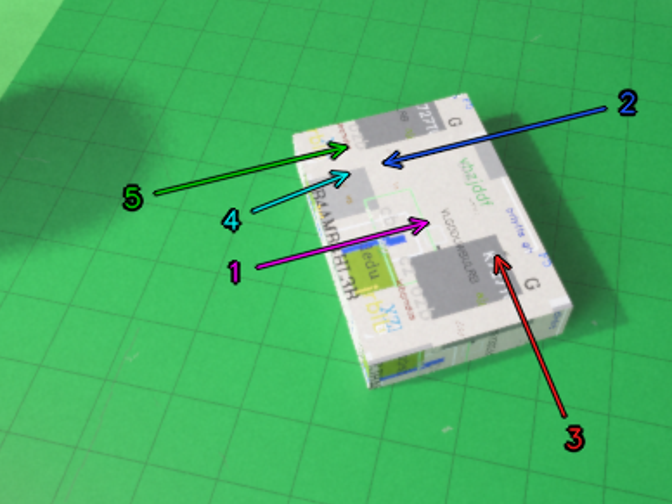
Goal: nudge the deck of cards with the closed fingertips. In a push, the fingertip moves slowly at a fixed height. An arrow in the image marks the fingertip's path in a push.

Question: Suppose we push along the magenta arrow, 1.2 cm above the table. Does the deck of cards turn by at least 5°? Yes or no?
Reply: No
